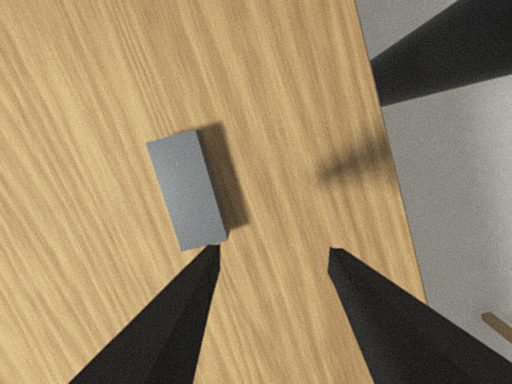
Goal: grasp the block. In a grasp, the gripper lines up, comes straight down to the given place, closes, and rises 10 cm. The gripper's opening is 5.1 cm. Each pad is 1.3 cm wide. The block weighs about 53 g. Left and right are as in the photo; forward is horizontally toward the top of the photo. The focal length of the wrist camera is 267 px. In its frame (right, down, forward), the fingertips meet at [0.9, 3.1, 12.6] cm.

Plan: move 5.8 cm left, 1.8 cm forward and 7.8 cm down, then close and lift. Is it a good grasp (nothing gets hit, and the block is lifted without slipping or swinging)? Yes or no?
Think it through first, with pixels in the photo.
Open fingertips: [156, 188] and [224, 190]
Their height above the table: 0.6 cm
Way in: clear.
The fingers overlap it by 1.5 cm from their tips.
Width at the pads: 3.9 cm
Once gripped, the pads press on it about 10° from head-on.
Weight: about 53 g
Center of mass: [191, 190], 0.0 cm horizontally from the middle of where it's gripped
The pads can hold that.
Answer: Yes
